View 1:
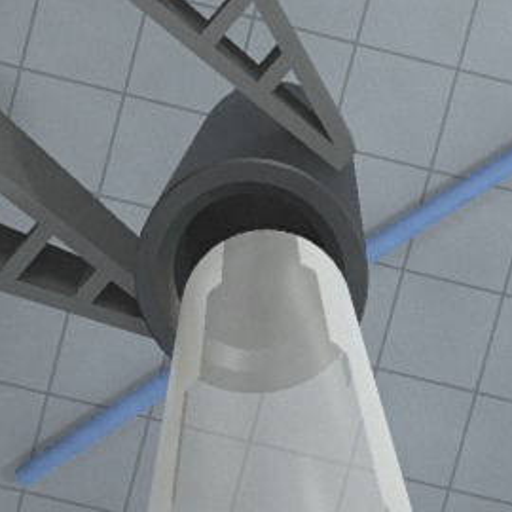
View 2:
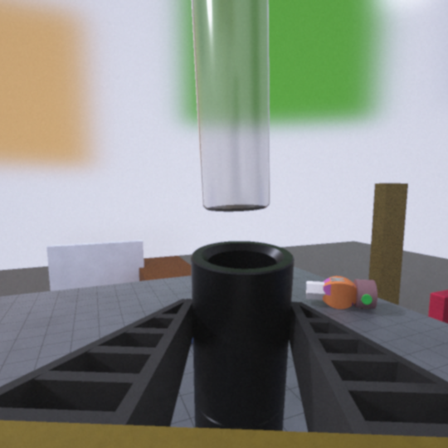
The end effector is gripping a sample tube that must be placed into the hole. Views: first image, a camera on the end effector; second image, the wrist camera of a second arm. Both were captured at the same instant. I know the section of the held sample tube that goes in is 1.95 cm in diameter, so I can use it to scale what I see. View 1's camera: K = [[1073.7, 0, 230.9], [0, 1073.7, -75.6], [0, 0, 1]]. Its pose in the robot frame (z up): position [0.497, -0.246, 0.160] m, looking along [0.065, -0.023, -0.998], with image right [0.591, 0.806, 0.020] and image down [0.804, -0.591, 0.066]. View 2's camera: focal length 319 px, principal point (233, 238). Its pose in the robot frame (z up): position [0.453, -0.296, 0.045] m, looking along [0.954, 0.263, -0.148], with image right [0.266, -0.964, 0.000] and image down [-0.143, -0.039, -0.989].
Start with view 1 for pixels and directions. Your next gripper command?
Tilt the sample tube's rear end 4.1° to the left, pivoting on its tip. Move the sample tube 2.6 mm to the left and 0.9 mm further from the camera. Then slide it straight in.
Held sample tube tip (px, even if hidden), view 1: (266, 312)
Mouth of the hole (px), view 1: (250, 276)
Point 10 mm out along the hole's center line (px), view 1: (244, 304)
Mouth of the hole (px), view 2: (242, 254)
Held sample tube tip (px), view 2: (236, 207)
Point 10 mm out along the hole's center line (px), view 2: (243, 221)
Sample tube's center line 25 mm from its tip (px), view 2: (233, 116)
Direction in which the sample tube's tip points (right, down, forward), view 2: [0.03, 0.98, 0.21]
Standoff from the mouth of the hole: 13.5 mm
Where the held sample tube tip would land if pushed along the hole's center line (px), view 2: (235, 252)
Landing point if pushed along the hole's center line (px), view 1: (271, 274)
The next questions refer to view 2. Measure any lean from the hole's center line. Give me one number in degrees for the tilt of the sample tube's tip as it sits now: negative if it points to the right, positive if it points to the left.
-2.7°
